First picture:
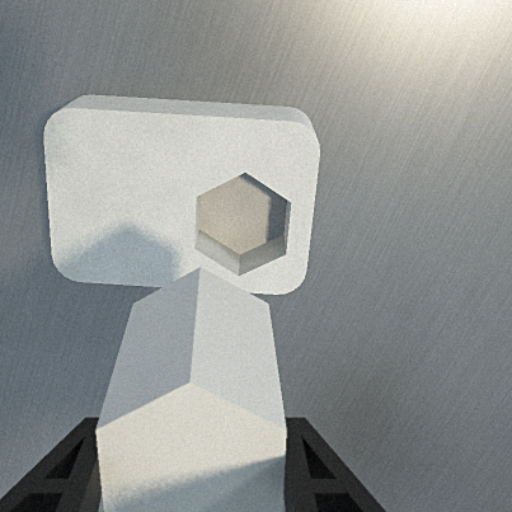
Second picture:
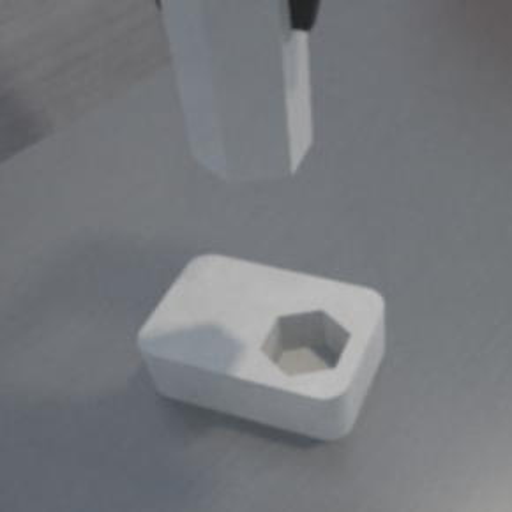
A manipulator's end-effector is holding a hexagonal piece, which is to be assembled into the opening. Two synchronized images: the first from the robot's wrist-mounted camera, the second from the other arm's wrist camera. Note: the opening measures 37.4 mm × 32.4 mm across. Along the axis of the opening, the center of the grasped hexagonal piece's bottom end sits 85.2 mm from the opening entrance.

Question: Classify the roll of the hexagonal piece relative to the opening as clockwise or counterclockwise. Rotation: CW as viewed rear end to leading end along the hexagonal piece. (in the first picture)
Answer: Counterclockwise

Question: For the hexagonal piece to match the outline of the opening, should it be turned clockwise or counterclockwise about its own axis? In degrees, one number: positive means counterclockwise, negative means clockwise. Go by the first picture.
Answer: -3

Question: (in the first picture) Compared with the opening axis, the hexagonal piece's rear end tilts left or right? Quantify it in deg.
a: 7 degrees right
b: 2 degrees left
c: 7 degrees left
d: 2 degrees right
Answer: d

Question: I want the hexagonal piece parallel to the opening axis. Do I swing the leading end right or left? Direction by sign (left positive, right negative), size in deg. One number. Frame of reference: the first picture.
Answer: -2

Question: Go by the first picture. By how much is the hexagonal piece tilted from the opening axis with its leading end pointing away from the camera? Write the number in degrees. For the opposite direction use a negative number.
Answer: 1

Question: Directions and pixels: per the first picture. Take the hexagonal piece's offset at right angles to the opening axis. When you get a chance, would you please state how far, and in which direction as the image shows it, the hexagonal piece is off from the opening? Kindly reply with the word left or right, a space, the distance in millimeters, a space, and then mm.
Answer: left 8 mm

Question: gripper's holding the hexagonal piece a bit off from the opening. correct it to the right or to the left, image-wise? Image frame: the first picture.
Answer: to the right
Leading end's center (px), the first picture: (201, 338)
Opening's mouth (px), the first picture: (242, 226)
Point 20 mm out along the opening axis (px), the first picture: (240, 246)
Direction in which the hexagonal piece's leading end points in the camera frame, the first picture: [0.00, -0.45, 0.89]
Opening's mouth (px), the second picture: (305, 341)
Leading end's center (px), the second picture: (253, 149)
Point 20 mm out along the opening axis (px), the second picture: (300, 306)
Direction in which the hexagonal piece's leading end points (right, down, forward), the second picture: [-0.01, 0.60, 0.80]
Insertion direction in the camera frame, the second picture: [0.04, 0.59, 0.80]
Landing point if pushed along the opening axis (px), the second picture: (286, 337)
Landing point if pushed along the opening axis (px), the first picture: (218, 225)
